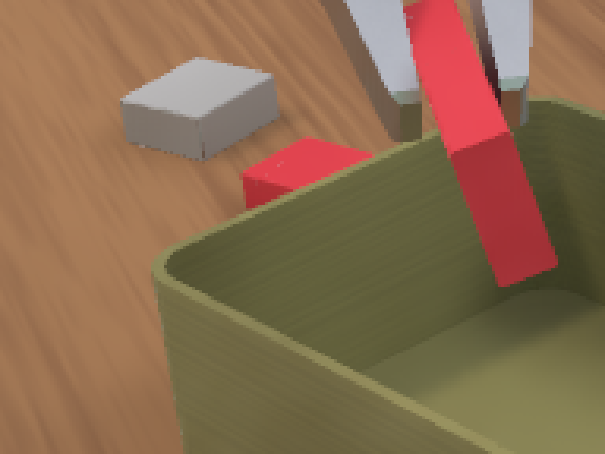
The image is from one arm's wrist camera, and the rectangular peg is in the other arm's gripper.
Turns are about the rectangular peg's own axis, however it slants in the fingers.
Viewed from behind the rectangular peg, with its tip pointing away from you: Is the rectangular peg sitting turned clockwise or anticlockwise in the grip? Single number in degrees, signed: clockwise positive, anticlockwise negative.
+15
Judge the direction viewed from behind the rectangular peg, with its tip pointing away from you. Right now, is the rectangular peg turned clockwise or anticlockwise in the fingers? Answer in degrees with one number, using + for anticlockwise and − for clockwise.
-15
